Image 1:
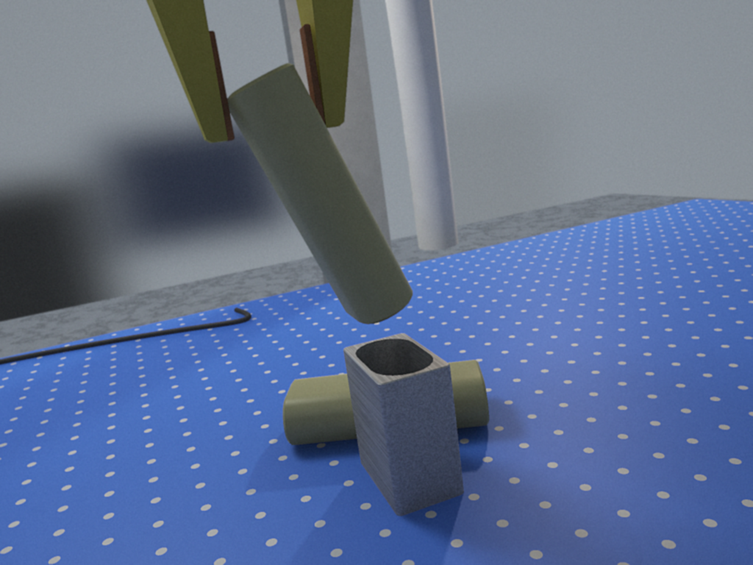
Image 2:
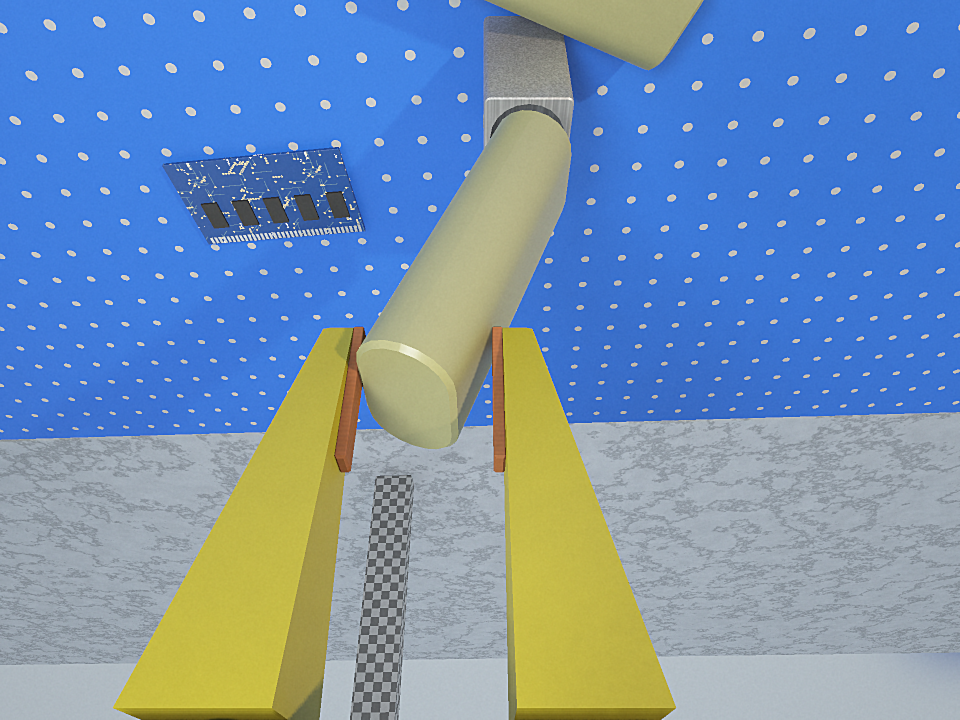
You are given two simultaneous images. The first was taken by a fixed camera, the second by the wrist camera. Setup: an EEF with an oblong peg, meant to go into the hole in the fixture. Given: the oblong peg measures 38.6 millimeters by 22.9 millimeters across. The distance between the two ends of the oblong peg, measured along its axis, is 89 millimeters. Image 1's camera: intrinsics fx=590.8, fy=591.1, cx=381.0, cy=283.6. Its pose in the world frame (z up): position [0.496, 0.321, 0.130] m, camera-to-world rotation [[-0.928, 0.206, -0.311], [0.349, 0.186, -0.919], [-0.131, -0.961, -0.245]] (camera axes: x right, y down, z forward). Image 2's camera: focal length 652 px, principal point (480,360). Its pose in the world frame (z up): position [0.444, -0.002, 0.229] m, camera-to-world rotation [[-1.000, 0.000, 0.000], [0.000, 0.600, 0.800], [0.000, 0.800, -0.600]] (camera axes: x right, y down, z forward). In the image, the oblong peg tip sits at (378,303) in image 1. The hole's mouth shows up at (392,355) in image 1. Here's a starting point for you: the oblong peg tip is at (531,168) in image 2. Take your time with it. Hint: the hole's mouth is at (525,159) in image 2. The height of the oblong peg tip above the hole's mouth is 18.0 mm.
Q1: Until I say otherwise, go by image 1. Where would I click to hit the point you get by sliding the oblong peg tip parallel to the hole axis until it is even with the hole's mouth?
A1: (385,347)

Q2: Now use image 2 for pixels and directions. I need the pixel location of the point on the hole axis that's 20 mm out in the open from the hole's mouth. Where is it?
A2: (528,199)

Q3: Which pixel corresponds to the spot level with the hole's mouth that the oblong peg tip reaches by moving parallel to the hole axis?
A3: (529,132)

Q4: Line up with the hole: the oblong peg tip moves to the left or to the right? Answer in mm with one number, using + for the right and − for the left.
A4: -1.7

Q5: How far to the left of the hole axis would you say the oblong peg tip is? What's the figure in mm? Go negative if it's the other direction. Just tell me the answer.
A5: -1.7

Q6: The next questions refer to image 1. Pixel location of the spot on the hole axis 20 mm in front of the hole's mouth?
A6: (385,304)

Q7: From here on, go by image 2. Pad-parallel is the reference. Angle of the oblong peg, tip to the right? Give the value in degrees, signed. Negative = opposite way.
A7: 20.6

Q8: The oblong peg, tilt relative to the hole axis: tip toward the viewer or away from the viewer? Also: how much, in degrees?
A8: 3.3° away

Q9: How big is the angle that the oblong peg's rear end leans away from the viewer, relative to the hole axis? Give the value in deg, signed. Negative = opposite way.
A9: -3.3

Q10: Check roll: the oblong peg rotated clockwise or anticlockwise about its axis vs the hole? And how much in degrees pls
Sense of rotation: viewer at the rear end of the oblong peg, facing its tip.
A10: 0.0°

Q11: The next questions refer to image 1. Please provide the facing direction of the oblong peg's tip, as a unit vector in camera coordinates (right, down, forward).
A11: [0.45, 0.83, 0.33]

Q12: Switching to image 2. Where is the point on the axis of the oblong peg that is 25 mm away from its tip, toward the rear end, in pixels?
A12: (503,221)

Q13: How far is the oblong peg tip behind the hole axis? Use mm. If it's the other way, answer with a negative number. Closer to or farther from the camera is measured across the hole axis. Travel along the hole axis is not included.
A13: -9.6

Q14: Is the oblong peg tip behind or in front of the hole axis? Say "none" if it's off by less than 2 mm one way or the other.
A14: in front

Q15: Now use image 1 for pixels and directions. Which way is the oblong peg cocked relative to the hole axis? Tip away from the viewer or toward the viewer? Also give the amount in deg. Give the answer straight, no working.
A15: 6.2° away
